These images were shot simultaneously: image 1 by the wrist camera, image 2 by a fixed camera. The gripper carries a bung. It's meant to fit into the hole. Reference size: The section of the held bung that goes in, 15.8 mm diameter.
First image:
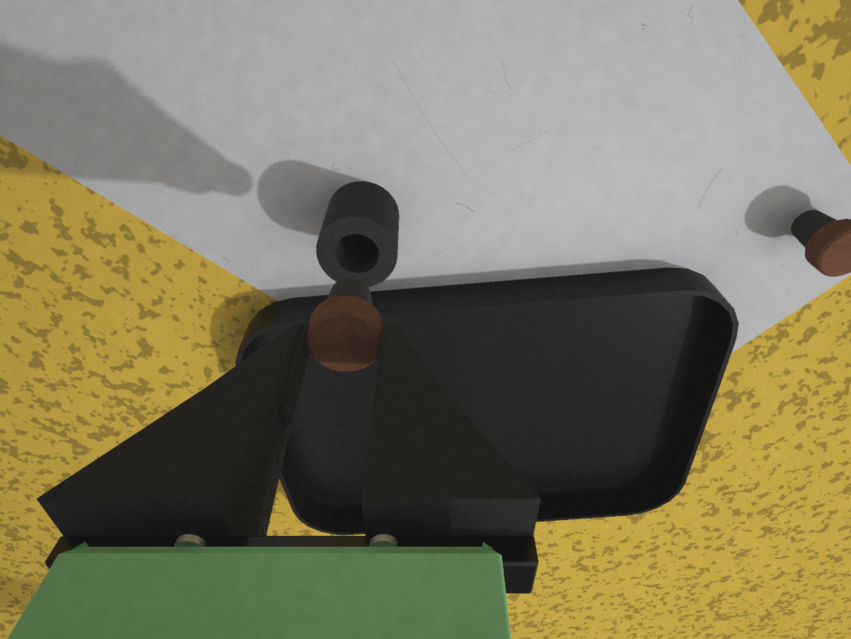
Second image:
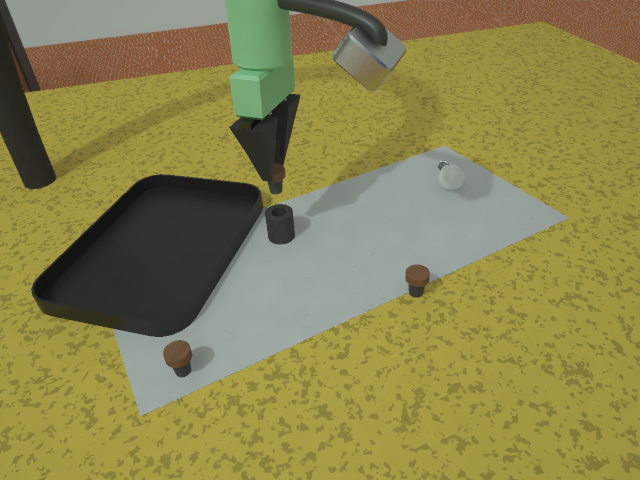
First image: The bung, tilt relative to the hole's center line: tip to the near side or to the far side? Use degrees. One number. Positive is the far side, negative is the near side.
3
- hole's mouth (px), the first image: (357, 253)
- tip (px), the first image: (350, 295)
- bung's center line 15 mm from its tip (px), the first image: (347, 320)
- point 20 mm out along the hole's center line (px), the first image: (352, 282)
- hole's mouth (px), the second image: (278, 212)
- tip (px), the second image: (276, 190)
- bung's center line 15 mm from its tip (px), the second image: (274, 178)
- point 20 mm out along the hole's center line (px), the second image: (276, 196)
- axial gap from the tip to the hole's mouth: 27.4 mm
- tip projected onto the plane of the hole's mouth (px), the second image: (278, 212)
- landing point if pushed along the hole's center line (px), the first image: (357, 254)
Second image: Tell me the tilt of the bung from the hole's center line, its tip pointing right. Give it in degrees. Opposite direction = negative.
-1
